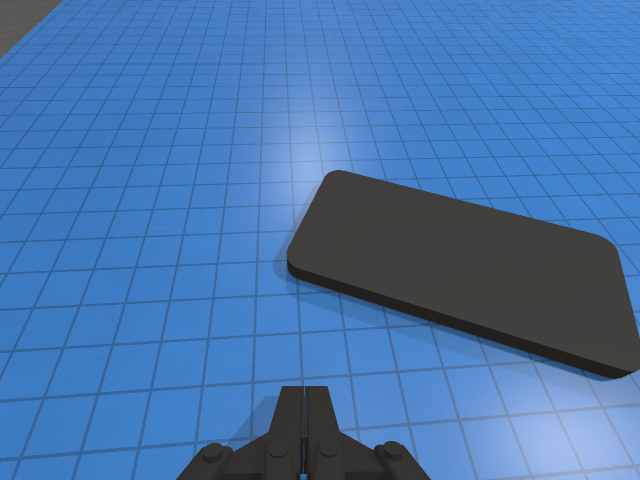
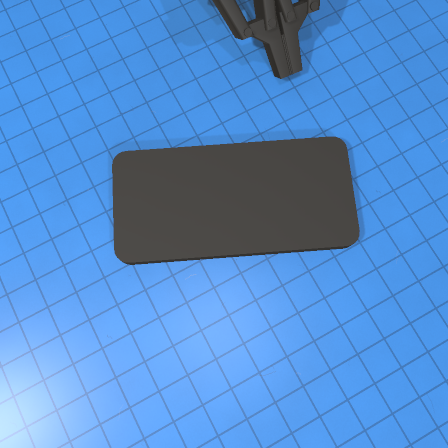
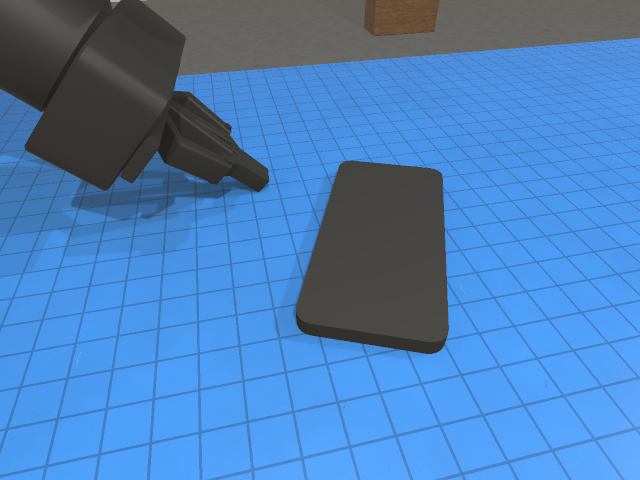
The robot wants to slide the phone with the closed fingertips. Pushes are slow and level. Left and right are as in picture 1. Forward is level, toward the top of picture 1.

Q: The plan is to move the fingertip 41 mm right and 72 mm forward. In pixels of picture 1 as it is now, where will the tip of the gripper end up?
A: (398, 235)

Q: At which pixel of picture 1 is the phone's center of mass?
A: (452, 255)

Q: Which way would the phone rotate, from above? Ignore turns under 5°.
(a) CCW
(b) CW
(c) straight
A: b

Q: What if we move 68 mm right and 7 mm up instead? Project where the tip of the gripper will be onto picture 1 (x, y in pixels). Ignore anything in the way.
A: (518, 397)
